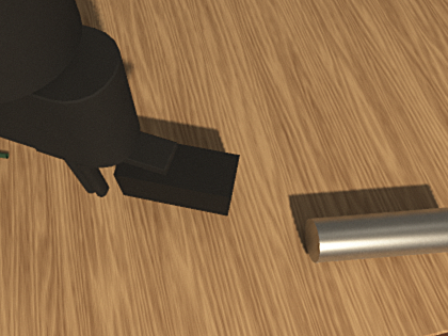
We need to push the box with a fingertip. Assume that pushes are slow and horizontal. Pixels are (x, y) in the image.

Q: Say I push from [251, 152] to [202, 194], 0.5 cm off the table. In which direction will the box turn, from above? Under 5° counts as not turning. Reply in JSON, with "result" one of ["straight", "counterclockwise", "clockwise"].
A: {"result": "clockwise"}
